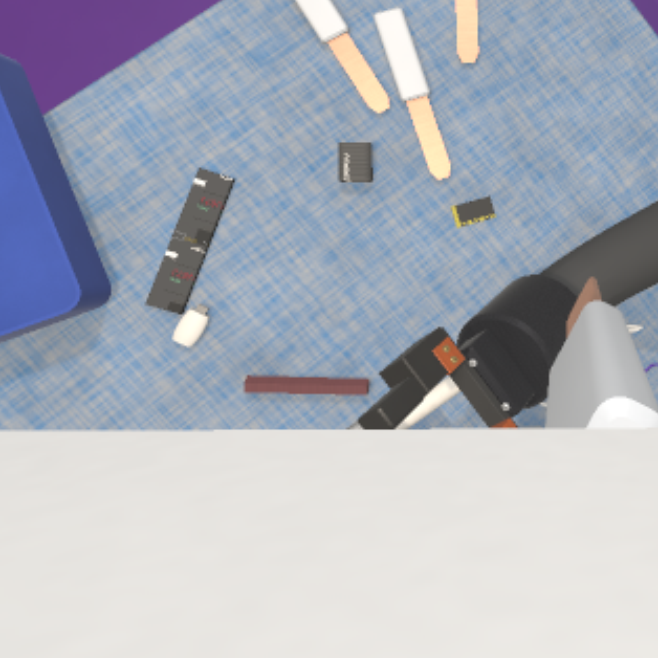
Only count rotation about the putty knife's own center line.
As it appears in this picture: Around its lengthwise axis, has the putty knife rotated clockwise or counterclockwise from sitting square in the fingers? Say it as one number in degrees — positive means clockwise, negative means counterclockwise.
28
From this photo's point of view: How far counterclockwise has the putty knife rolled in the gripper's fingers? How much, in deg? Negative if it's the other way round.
-28
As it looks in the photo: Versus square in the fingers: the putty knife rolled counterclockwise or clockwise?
clockwise
